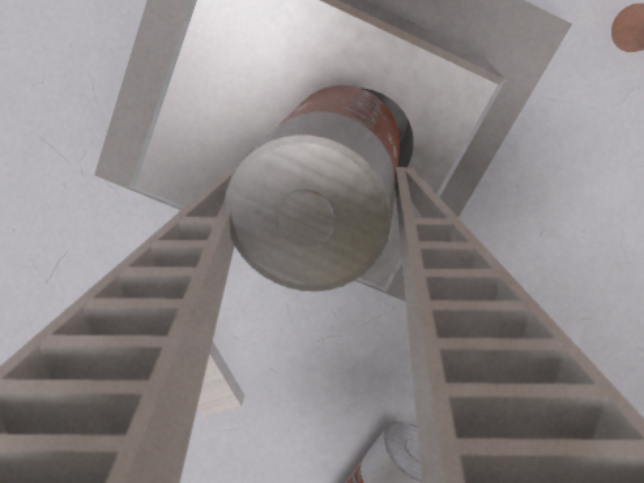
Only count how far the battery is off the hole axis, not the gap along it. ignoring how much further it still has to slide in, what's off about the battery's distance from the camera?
it's too close
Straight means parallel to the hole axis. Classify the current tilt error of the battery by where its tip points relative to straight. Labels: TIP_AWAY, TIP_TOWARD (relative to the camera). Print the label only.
TIP_AWAY
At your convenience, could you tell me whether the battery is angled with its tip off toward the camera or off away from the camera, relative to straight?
Away
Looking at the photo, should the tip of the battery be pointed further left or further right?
It should be pointed further left.
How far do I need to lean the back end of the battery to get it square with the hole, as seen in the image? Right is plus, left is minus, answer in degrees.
5.1°
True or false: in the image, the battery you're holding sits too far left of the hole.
True
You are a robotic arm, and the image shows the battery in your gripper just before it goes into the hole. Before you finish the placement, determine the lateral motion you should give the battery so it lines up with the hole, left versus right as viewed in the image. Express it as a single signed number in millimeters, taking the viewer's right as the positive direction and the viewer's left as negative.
+3.8 mm
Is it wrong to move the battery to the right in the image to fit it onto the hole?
No
